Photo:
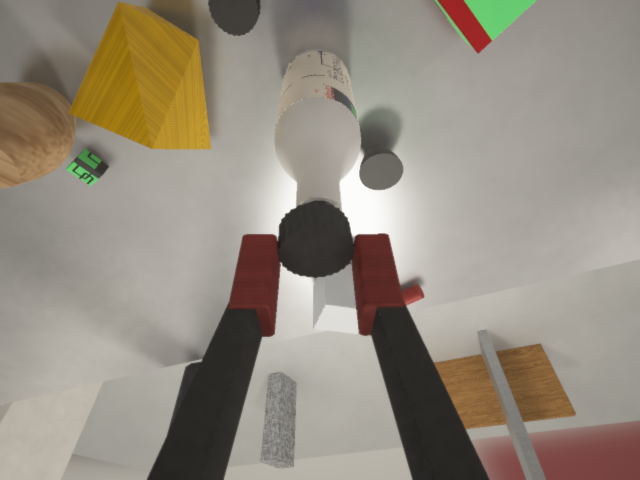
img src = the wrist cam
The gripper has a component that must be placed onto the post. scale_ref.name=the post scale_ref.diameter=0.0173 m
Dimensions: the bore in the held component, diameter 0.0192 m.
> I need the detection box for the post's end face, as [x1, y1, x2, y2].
[295, 196, 342, 232]

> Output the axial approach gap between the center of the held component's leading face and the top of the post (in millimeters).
9.2

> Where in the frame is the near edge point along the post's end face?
(318, 196)

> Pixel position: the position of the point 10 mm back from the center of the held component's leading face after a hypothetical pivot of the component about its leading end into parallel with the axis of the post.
(314, 251)

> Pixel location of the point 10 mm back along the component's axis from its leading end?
(316, 251)

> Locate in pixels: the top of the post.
(318, 215)

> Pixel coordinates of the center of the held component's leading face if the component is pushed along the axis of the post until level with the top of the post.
(314, 211)

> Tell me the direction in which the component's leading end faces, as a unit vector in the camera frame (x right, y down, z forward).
[-0.06, -0.72, 0.69]

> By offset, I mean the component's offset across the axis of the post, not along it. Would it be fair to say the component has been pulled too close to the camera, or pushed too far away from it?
pulled

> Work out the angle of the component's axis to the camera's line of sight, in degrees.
45

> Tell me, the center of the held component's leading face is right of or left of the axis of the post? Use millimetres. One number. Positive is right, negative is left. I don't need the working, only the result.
-1.6

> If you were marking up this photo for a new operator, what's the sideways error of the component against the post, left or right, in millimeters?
Left, 1.6 mm

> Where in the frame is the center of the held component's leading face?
(314, 229)

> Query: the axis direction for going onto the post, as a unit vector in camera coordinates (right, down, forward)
[-0.01, -0.72, 0.69]

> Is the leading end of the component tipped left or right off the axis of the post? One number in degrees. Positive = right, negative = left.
-3

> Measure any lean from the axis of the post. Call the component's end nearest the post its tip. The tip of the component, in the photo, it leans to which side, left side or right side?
left
